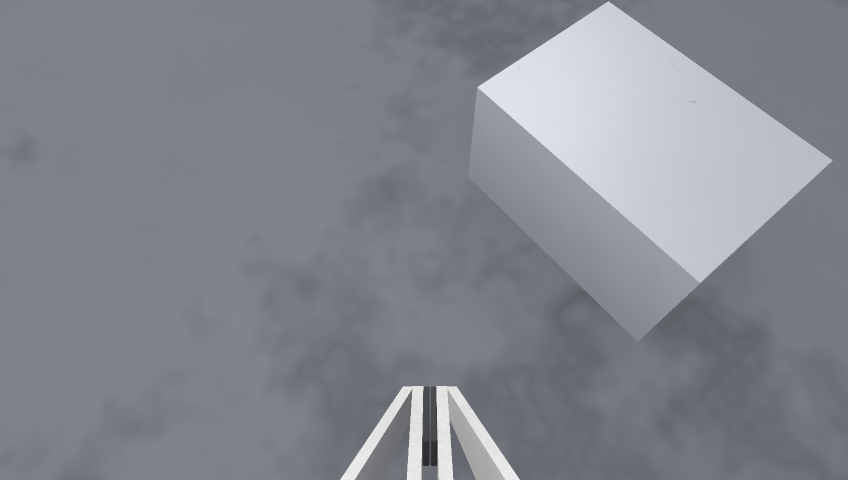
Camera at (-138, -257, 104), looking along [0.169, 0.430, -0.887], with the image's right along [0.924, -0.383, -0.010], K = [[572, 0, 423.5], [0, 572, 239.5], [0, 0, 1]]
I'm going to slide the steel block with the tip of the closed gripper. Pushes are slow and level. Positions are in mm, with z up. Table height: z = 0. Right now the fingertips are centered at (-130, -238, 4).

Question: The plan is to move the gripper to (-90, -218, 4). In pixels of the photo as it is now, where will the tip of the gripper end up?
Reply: (579, 227)

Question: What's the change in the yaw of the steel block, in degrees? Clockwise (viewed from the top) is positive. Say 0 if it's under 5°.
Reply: 0
